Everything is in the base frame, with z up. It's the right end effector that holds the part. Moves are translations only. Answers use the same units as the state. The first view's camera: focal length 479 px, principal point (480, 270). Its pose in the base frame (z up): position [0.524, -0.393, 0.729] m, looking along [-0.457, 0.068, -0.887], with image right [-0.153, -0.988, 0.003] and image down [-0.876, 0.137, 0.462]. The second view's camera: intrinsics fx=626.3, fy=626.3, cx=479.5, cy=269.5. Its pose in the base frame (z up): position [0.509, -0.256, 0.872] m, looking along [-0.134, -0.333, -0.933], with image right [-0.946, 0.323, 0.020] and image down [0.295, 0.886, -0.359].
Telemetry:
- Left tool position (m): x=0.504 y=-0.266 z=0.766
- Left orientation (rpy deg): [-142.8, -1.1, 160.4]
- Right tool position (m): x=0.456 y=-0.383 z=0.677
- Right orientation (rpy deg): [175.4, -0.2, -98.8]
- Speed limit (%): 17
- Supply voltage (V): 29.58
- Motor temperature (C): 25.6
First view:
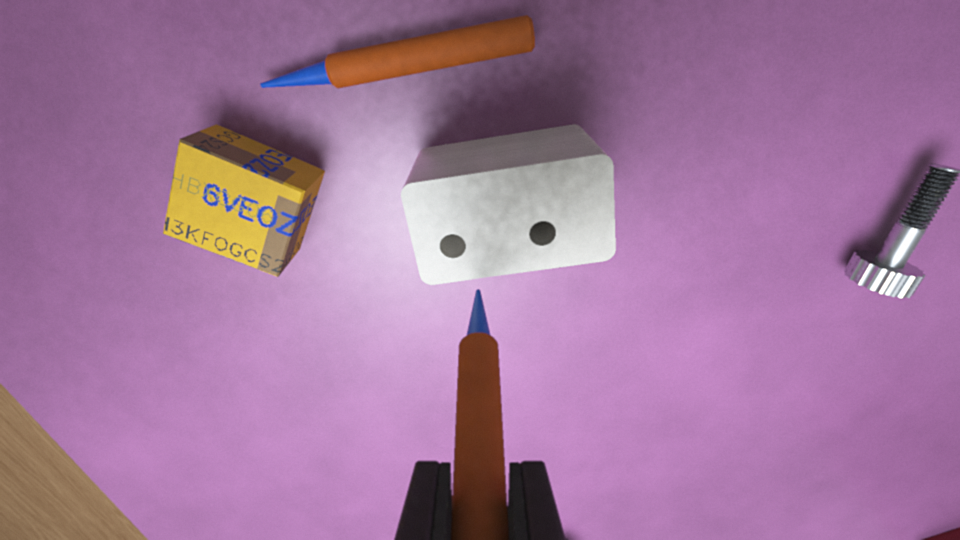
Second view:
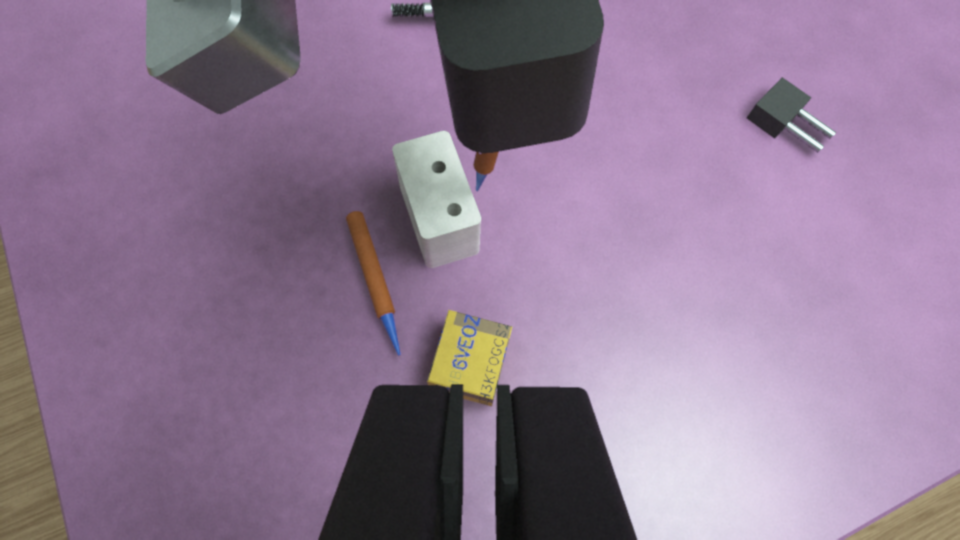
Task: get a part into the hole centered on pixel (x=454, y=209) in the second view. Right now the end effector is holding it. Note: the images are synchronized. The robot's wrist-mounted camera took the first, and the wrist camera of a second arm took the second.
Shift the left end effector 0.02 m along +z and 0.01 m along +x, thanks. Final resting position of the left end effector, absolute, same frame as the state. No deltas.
x=0.514 y=-0.266 z=0.786
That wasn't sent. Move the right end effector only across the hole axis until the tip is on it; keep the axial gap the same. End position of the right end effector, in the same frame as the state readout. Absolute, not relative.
x=0.468 y=-0.378 z=0.677
